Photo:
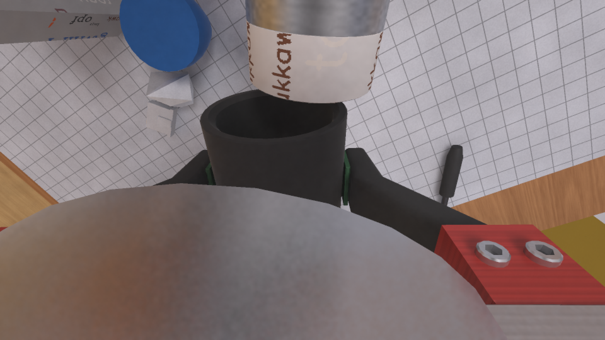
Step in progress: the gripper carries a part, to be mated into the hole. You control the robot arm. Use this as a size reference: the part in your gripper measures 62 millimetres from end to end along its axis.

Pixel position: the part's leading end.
(310, 79)
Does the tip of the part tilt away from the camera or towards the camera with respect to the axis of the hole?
away
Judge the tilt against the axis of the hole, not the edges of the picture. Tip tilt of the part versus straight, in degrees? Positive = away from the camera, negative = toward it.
+3.7°
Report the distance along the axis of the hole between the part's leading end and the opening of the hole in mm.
7.8 mm
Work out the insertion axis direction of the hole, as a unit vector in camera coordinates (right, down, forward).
[0.03, 0.83, 0.56]
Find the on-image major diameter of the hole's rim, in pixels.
120 px
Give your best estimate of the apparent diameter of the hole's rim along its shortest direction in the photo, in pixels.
45 px
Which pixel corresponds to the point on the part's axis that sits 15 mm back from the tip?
(315, 17)
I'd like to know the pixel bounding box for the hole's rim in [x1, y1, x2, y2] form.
[214, 90, 333, 135]
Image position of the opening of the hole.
(274, 108)
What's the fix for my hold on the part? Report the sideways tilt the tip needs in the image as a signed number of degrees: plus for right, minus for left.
4.6°
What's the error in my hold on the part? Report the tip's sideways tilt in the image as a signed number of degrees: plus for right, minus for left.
-4.6°
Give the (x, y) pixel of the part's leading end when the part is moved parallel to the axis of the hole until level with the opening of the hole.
(310, 106)
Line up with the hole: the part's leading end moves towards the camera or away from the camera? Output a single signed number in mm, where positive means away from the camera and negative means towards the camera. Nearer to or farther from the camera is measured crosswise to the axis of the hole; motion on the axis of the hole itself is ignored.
-0.5
